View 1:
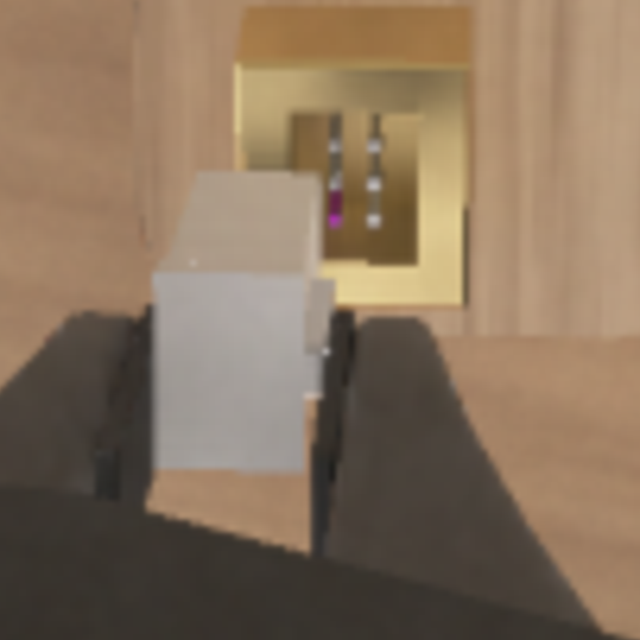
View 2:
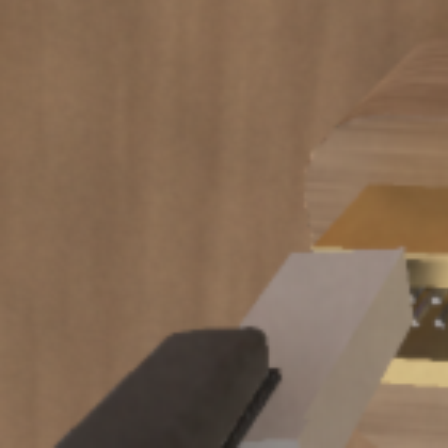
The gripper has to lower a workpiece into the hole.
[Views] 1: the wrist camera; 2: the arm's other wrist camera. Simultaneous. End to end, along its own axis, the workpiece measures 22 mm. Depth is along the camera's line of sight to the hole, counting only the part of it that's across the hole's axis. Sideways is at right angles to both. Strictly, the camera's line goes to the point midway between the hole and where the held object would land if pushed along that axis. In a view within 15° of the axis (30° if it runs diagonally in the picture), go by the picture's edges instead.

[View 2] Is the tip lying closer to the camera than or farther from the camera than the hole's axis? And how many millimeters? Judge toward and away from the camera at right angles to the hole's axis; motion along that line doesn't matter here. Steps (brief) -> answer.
View 2: tip at [354, 284], hole at [407, 322]
View 1: tip at [259, 246], hole at [353, 189]
Let g be the gap along the axis, d the offset away from view 2's camera, and s the offset to the right in view 2
s ≈ -5.8 mm
In view 2 it looks -0.2 mm out along the axis: 0.74 g + 0.67 d + 0.02 s = -0.2
In view 1 it looks -5.5 mm across the axis (right is positive): 0.82 d + 0.57 s = -5.5
Solving: g = 2.3 mm, d = -2.7 mm
Answer: closer, 2.7 mm
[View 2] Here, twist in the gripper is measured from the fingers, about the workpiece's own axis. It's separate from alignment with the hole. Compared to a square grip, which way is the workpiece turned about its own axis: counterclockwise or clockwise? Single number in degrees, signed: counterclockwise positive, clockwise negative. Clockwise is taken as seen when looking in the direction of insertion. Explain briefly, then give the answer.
Across its tip, its midline runs from [299, 286] to [410, 282]
Square in the fingers, that would run from [299, 286] to [410, 282]
So it's rolled about 0°
Answer: 0
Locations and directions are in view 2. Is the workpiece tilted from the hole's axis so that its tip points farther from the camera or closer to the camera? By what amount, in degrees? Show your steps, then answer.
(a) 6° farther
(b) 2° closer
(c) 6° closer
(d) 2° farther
If it were straight, the workpiece would be seen about 48° from end-on
It's seen about 42° from end-on
Its back end leans 48 - 42 = 6° closer to the camera, so its tip points farther from the camera
Answer: a
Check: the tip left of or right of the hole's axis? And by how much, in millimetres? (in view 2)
left, 5.8 mm
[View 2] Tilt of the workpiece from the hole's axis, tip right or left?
left
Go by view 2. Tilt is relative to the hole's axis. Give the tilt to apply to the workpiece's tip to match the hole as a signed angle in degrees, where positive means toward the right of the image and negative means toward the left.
+6°
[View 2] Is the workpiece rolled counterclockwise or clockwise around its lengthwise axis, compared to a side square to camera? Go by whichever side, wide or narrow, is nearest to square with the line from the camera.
counterclockwise
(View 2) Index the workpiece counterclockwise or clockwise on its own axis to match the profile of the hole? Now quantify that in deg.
0°
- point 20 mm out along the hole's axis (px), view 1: [343, 339]
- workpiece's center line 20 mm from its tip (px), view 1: [232, 358]
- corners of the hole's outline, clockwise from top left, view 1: [287, 111], [419, 113], [418, 265], [289, 263]
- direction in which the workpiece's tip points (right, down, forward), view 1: [0.03, -0.27, 0.96]
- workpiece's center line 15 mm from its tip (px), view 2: [274, 412]
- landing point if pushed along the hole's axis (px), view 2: [368, 267]
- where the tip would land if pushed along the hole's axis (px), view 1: [262, 230]
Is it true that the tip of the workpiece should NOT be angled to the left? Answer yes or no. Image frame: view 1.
no
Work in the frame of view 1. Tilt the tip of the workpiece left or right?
Left
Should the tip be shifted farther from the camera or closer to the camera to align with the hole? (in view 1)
closer
